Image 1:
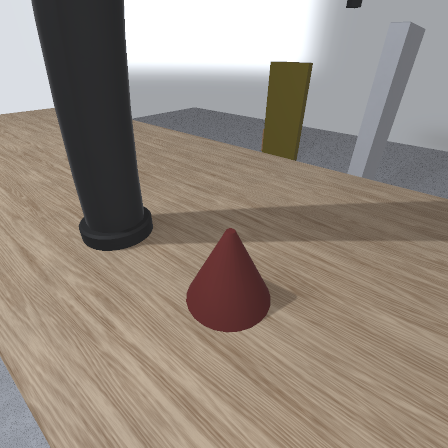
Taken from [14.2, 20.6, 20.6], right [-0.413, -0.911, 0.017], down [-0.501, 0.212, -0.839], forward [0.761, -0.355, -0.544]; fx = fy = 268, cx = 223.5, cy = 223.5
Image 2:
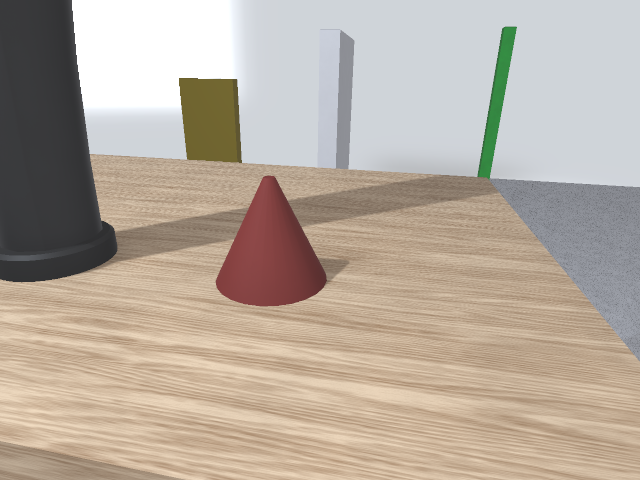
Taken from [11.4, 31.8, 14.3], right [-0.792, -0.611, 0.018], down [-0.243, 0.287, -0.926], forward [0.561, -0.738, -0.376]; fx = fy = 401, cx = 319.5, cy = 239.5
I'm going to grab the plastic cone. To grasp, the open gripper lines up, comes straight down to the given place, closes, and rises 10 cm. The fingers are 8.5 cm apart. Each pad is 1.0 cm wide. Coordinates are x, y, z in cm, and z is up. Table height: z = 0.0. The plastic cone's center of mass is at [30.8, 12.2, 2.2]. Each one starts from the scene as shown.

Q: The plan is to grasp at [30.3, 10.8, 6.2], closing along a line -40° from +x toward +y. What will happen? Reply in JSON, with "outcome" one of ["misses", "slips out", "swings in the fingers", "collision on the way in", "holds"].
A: {"outcome": "slips out"}

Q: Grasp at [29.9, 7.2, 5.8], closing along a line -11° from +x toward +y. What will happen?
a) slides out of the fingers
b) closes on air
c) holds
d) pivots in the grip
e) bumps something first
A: b
